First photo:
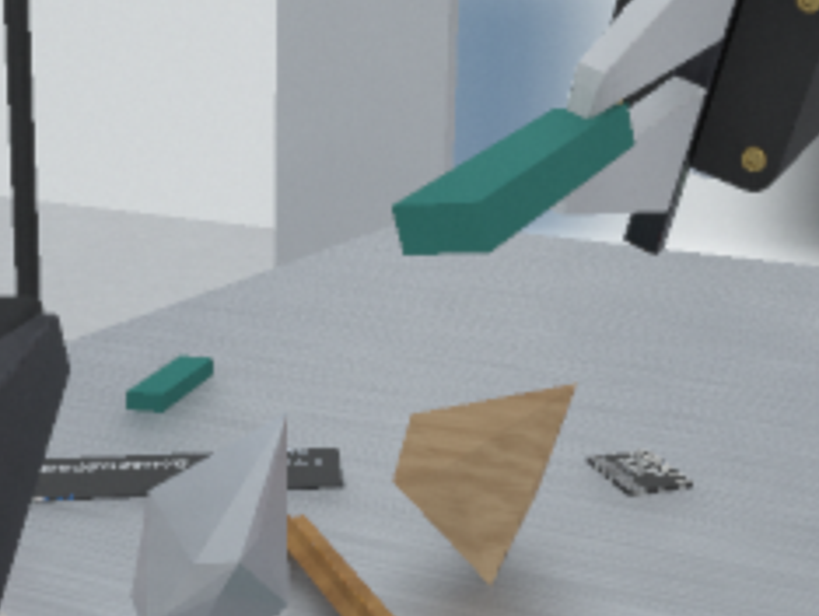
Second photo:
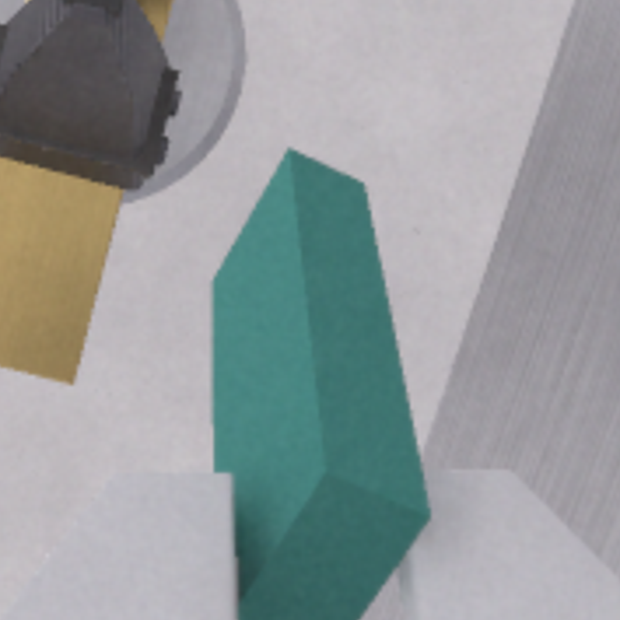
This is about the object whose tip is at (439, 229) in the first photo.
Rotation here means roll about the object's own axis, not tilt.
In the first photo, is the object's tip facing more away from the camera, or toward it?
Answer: toward

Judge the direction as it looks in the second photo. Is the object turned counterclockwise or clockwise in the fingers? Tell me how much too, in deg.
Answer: clockwise, 27.0°

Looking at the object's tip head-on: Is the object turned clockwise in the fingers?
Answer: no

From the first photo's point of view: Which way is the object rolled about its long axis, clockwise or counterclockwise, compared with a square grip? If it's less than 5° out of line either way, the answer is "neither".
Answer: counterclockwise
